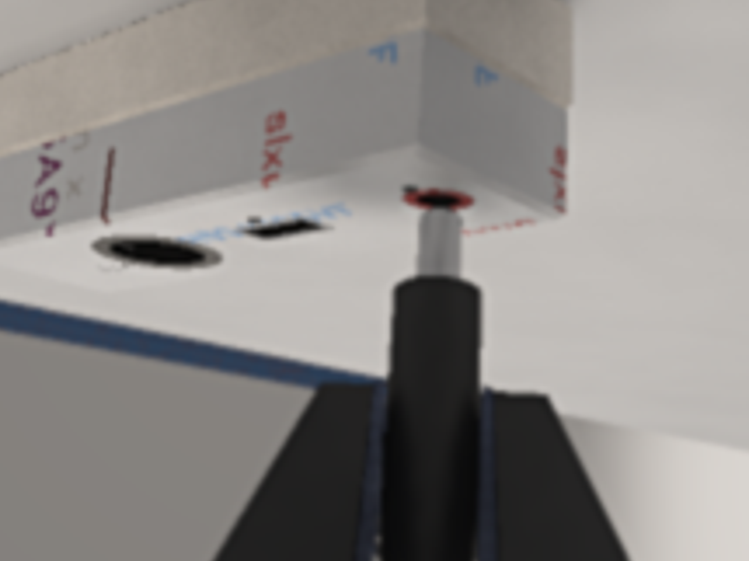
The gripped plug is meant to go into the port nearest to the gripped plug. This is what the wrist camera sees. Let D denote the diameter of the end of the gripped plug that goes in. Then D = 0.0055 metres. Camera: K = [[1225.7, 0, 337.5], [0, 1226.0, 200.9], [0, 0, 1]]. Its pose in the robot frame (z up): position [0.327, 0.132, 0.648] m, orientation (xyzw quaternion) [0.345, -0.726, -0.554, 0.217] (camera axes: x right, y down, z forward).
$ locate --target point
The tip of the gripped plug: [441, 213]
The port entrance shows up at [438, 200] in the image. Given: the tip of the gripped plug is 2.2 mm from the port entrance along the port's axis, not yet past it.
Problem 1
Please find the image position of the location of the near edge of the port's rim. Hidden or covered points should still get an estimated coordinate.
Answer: [438, 193]
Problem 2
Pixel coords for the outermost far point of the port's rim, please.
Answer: [438, 206]
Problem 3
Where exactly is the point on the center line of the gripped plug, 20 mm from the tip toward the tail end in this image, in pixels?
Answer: [434, 362]
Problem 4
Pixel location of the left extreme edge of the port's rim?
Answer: [415, 199]
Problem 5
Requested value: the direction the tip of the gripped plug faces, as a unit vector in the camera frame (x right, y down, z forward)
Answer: [0.08, -0.88, 0.46]
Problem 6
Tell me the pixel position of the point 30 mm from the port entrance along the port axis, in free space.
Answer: [427, 436]
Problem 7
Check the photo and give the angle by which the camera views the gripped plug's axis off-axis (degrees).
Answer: 62.6
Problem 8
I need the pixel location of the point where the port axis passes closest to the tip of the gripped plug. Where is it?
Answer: [437, 216]
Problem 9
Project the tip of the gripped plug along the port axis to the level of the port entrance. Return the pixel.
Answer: [441, 196]
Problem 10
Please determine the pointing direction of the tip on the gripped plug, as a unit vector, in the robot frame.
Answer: [-0.15, 0.12, -0.98]
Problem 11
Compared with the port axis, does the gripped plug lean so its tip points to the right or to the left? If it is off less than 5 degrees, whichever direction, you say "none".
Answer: none
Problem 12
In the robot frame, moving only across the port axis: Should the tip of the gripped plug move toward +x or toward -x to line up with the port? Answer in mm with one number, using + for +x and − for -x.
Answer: -0.9
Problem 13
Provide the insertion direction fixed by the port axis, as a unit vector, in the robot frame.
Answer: [0.00, 0.00, -1.00]
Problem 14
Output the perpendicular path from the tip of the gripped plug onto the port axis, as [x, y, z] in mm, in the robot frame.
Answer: [-0.9, 1.2, 0.0]
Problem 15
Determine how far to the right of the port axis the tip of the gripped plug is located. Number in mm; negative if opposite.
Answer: 0.4
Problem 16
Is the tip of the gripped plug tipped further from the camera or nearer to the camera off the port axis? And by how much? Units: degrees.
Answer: 10.8 degrees further
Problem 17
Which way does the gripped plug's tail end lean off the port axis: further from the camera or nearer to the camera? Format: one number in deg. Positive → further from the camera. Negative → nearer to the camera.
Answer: -10.8
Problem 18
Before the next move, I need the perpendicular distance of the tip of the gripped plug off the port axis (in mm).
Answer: 1.5
